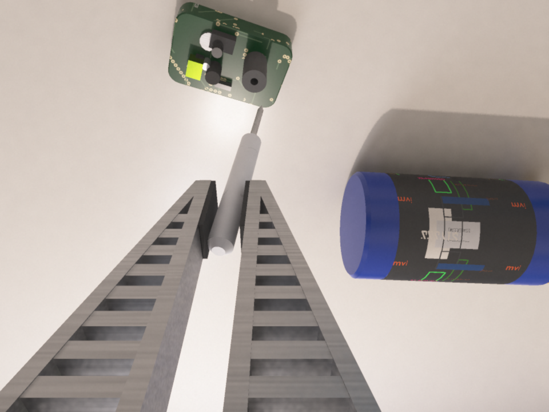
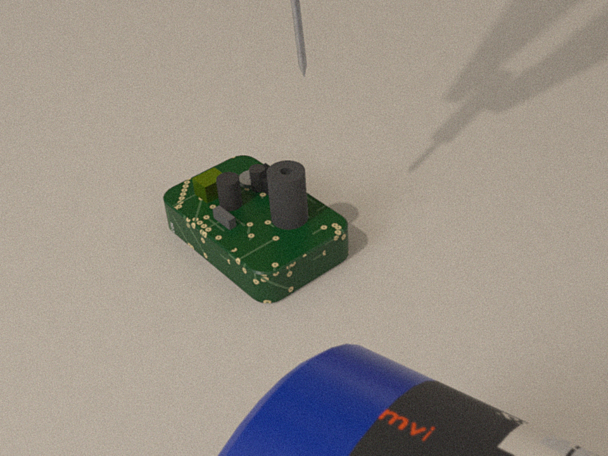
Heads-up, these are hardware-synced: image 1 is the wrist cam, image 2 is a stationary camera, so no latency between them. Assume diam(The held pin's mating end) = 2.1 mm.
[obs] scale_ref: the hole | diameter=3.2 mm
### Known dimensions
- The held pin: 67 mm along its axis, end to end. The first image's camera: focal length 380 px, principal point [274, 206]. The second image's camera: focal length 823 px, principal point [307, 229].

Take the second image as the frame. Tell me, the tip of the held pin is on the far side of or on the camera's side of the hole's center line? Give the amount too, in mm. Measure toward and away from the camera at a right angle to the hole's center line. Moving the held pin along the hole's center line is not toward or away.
2.6 mm to the far side
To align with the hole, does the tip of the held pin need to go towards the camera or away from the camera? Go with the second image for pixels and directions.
towards
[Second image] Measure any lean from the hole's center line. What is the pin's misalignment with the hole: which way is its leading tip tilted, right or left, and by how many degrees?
Right, 3 degrees
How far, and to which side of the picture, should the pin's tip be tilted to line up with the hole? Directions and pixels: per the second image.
3° to the left
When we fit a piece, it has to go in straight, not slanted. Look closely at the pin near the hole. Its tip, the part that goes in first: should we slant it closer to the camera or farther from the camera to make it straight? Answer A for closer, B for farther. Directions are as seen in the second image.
B
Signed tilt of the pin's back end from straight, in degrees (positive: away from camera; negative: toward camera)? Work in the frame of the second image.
+8°
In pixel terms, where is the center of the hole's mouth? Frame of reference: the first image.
[254, 81]
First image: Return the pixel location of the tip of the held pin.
[261, 105]
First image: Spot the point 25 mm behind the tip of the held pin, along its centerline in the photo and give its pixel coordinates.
[249, 145]
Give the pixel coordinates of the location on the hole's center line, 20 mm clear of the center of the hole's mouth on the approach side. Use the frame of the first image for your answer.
[252, 109]
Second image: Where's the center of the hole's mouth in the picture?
[286, 171]
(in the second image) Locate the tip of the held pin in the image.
[304, 77]
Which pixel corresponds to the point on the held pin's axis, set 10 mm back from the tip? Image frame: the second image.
[299, 38]
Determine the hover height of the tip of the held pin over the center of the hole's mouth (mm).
26.1
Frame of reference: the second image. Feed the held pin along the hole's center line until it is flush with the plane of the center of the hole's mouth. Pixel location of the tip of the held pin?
[309, 164]
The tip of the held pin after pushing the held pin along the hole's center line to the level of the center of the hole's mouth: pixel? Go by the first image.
[263, 68]
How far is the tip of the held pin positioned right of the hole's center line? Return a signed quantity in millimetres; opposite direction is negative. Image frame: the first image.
3.4
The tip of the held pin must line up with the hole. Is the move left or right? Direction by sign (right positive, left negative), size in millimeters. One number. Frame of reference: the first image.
-3.4
